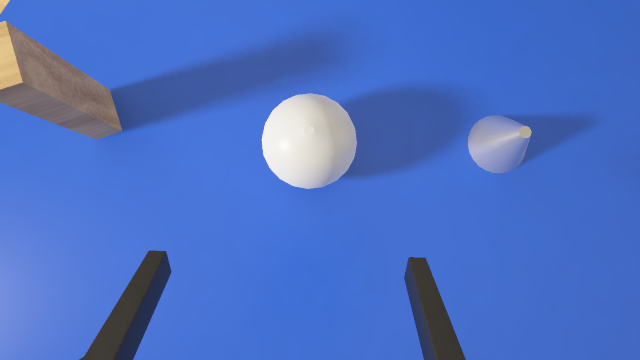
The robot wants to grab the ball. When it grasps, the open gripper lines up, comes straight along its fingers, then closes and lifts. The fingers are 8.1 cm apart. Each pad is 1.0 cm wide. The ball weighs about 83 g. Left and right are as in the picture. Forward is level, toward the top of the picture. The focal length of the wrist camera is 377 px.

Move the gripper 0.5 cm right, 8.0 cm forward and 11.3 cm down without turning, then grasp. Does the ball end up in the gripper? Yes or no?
Yes

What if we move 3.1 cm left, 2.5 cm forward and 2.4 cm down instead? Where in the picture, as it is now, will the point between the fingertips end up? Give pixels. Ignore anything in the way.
(217, 195)

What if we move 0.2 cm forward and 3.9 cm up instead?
(278, 274)

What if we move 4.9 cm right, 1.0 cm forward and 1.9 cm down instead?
(415, 233)
